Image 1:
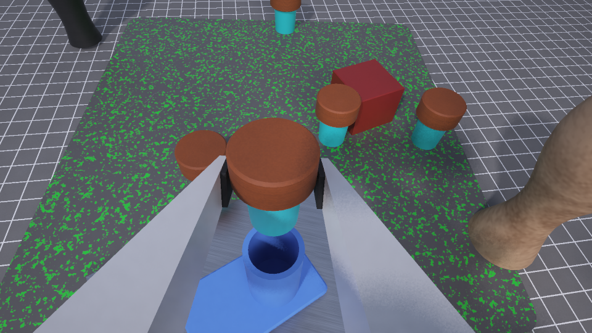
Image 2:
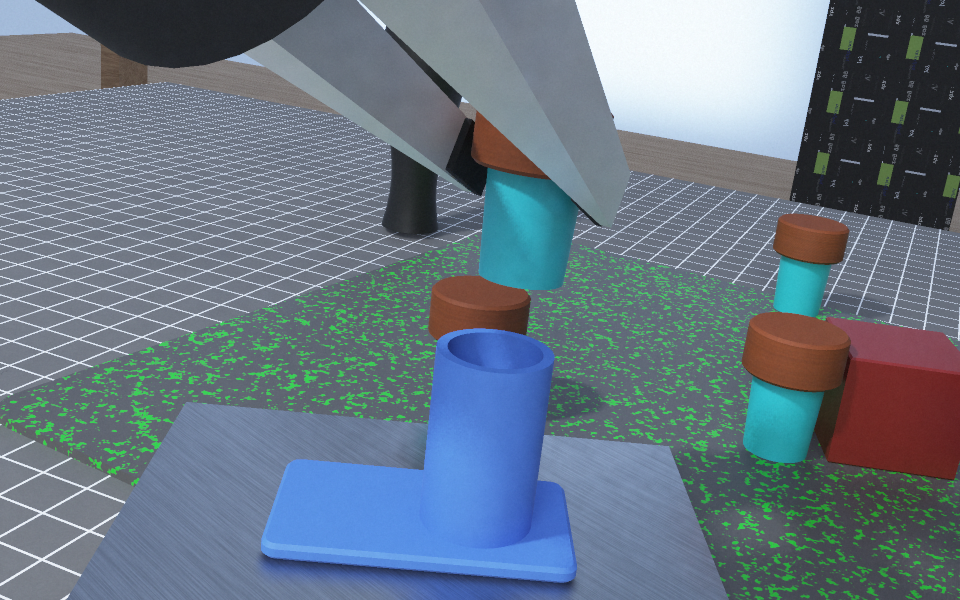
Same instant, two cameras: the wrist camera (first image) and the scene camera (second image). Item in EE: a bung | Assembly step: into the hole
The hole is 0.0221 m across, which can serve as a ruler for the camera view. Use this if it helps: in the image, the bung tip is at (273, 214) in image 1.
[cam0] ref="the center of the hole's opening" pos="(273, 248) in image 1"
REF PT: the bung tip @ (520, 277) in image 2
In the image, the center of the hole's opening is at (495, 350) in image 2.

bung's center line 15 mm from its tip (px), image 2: (530, 213)
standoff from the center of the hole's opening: 15.8 mm
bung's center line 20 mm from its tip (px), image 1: (273, 185)
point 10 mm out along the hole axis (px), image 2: (500, 308)

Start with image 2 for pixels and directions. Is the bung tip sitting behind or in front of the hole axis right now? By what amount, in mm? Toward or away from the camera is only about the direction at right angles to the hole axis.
behind, 6.9 mm

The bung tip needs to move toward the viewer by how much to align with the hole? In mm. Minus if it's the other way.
+6.9

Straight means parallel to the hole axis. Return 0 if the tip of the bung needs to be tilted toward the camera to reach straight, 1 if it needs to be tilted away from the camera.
1
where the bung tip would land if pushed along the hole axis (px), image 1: (274, 231)
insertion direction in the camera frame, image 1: [-0.05, 0.60, 0.80]
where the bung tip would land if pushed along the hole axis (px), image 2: (512, 341)
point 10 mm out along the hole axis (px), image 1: (273, 238)
